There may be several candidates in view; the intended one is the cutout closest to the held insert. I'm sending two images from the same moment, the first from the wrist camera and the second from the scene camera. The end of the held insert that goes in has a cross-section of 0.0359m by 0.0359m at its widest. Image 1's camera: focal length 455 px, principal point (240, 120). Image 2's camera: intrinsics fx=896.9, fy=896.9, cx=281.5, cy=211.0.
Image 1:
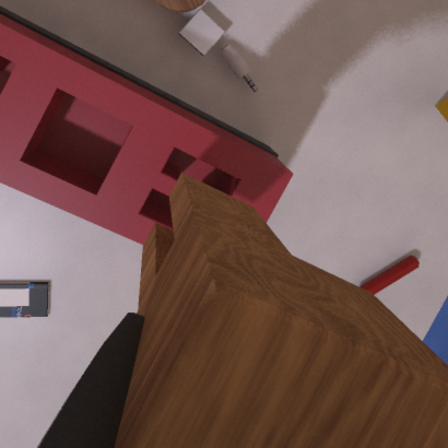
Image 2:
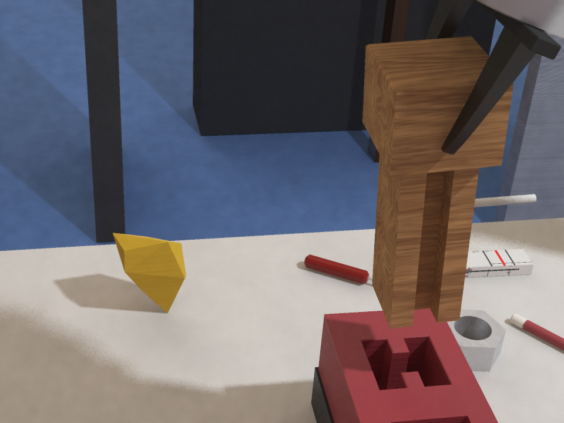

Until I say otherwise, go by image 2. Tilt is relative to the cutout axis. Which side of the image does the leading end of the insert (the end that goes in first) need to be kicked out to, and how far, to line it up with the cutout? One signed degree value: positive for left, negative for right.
4°

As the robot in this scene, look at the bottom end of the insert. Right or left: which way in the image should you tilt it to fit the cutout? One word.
left

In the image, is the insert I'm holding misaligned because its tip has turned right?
Yes

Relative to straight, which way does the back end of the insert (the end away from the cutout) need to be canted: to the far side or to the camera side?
Far side

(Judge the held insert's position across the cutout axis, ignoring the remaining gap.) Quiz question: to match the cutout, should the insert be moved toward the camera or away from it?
Toward it

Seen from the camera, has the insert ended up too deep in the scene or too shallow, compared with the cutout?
Too deep

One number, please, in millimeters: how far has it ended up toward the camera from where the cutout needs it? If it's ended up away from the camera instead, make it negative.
-2 mm
